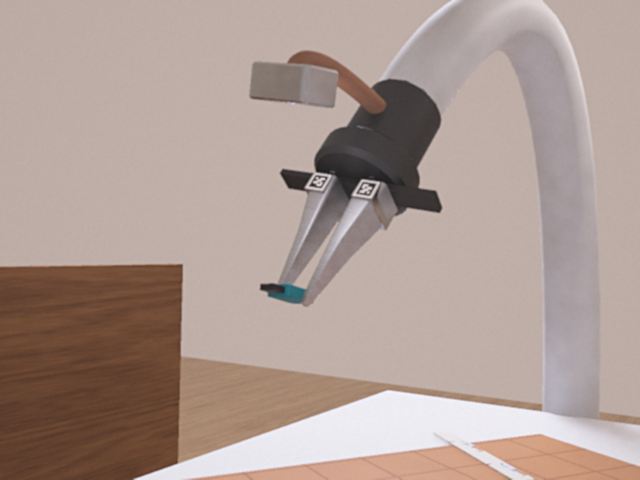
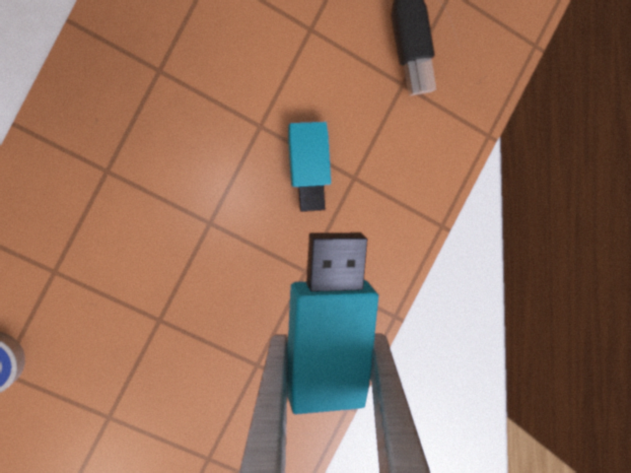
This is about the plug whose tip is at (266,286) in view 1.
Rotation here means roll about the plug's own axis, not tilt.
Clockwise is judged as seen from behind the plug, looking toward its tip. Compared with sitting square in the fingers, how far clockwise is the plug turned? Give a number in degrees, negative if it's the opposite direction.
12

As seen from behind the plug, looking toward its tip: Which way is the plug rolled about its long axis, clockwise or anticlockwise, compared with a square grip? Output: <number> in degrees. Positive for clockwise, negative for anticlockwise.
12
